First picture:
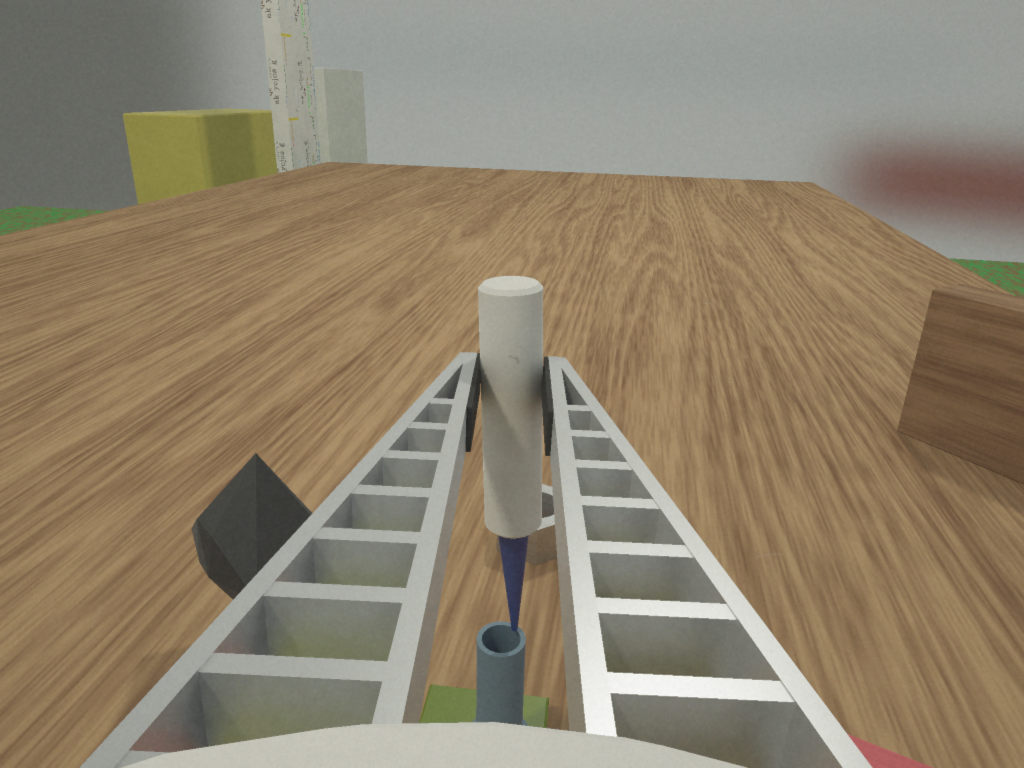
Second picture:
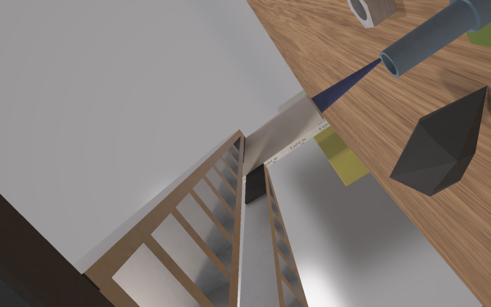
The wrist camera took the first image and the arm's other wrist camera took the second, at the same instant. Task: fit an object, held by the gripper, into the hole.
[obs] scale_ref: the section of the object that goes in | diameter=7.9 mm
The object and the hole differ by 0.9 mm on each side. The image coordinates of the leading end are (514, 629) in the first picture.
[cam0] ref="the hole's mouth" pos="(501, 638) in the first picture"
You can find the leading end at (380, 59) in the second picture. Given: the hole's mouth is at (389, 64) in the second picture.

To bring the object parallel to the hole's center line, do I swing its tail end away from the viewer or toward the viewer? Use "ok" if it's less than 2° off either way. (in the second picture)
ok
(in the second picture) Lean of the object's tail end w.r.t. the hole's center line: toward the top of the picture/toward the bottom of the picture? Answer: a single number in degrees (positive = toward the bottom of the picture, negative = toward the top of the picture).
1.8
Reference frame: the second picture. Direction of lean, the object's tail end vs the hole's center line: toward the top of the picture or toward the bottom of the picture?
down
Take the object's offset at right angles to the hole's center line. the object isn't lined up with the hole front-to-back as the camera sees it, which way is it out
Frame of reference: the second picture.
back, away from the camera
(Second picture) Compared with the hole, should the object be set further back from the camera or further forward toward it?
Further forward
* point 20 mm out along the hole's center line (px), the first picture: (502, 573)
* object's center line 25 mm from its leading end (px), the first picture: (513, 546)
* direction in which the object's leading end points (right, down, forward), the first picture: [0.01, 0.93, 0.37]
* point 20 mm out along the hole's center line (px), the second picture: (345, 94)
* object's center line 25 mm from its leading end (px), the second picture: (328, 97)
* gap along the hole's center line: 1.2 mm
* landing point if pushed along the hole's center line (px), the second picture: (383, 57)
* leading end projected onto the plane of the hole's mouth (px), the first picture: (514, 633)
